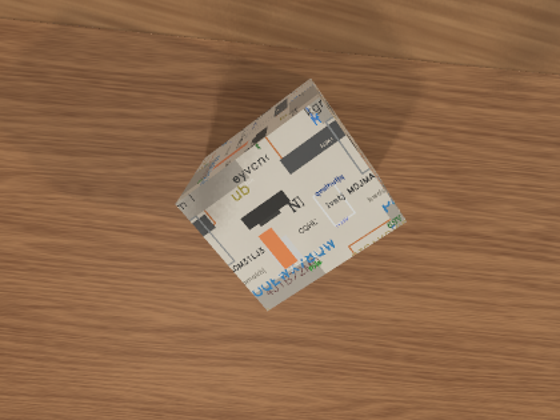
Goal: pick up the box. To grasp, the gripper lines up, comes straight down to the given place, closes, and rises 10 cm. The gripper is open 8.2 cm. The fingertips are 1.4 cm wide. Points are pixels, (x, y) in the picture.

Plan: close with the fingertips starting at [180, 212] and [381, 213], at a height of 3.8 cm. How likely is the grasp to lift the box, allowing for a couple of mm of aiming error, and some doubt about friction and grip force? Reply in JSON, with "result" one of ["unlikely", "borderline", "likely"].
{"result": "unlikely"}
